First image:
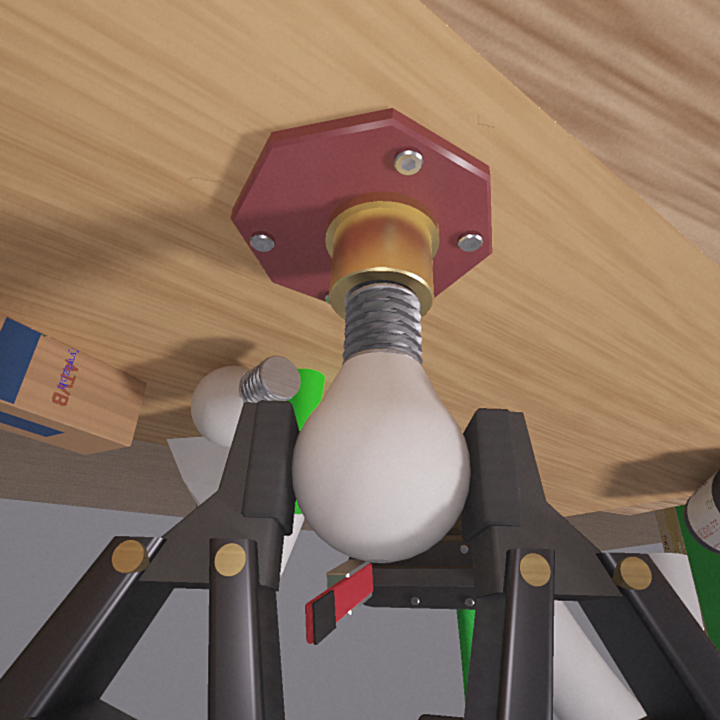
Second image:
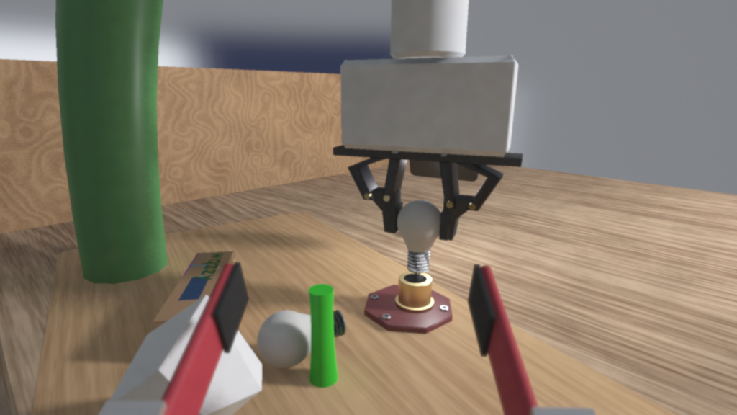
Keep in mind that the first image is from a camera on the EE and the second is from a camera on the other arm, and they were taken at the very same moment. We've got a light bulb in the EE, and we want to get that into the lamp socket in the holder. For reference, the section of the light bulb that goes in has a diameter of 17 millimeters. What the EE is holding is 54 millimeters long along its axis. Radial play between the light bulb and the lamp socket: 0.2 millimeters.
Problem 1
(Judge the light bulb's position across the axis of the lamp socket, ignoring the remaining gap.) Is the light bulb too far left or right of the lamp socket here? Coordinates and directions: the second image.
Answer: right
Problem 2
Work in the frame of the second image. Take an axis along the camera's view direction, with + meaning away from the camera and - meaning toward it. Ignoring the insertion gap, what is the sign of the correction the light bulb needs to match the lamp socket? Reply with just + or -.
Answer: -
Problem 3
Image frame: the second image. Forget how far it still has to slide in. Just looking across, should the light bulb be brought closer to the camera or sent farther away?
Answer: closer
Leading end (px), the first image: (383, 304)
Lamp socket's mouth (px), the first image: (381, 302)
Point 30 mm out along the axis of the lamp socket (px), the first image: (379, 420)
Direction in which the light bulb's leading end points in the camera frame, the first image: [0.03, -0.88, 0.47]
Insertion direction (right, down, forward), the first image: [0.03, -0.88, 0.47]
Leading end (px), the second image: (417, 269)
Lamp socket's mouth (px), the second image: (415, 278)
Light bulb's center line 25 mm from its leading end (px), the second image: (419, 238)
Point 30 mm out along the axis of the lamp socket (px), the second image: (416, 240)
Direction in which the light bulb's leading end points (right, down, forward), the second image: [0.00, 0.96, 0.27]
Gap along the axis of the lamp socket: 5 mm
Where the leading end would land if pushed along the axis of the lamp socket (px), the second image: (417, 275)
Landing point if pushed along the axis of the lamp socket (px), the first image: (383, 286)
